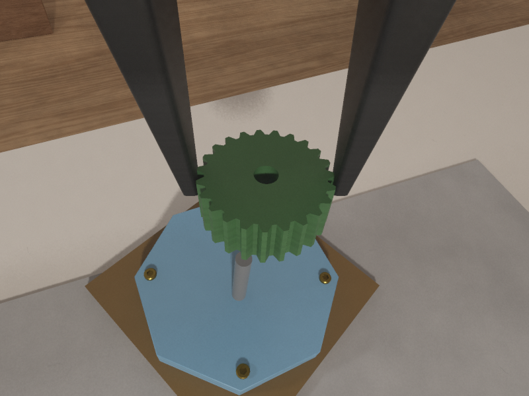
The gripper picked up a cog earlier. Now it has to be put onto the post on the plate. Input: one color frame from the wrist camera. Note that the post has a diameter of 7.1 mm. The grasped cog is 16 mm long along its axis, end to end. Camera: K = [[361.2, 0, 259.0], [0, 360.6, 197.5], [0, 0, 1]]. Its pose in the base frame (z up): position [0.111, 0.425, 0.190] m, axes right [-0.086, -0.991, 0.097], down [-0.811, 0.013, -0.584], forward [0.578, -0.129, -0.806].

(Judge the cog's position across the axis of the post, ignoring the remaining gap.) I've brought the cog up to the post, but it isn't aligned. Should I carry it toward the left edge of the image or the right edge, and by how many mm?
The left edge, 4 mm
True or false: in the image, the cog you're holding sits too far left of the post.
False
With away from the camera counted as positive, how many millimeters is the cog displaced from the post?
2 mm
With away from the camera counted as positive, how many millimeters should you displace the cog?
-2 mm
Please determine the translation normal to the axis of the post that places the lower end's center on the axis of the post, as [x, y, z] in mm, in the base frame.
[-0.9, 4.5, 0.0]
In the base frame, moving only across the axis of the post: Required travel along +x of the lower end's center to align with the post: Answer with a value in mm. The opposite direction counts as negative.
-1
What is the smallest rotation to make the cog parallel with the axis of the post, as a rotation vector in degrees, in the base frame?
[3, -4, 0]
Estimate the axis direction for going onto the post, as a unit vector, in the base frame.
[0.00, 0.00, -1.00]
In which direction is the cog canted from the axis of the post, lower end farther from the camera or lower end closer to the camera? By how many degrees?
closer, 3.4°
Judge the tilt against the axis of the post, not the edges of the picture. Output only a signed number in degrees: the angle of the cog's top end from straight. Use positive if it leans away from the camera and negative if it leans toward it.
3.4
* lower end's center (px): (263,207)
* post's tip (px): (243,258)
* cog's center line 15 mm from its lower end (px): (266,176)
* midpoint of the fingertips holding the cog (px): (265,190)
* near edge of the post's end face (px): (242,266)
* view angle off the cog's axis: 38.4°
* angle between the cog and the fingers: 4.0°
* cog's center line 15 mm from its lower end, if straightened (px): (269,179)
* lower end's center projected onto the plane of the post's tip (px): (254,256)
